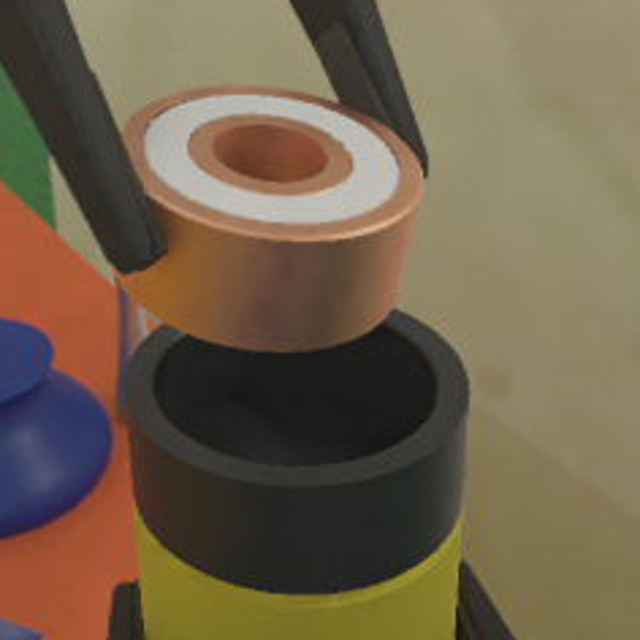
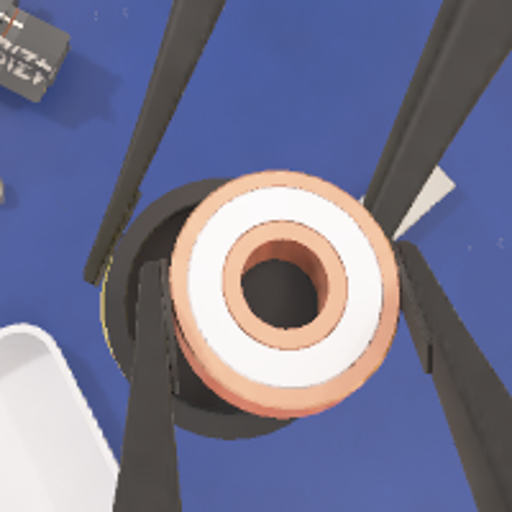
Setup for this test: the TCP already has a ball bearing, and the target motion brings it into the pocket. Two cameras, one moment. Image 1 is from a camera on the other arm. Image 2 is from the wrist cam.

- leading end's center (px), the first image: (253, 259)
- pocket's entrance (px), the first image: (293, 375)
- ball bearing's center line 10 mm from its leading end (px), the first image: (268, 162)
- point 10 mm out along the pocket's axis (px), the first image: (292, 284)
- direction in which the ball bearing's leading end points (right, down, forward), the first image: [-0.07, 0.85, 0.51]
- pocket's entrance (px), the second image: (227, 303)
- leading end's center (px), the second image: (277, 300)
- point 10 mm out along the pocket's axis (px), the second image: (237, 303)
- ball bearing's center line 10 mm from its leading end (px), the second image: (284, 285)
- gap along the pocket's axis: 14 mm
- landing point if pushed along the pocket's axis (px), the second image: (260, 301)
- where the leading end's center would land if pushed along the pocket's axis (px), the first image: (256, 390)

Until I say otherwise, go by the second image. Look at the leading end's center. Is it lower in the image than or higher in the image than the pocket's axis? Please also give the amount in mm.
0 mm

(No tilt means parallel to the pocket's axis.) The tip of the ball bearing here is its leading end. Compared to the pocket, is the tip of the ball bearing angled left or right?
Right.

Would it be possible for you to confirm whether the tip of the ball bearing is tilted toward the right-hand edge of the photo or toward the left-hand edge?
It is tilted toward the right-hand edge.

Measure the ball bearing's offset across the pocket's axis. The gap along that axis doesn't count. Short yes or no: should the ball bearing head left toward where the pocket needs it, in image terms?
Yes

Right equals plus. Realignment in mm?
-4 mm

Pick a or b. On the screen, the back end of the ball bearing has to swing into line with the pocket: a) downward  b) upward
a

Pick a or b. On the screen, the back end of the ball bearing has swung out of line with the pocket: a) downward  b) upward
b

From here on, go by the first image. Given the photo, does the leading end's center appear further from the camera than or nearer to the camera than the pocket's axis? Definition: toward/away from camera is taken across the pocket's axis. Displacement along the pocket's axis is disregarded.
nearer
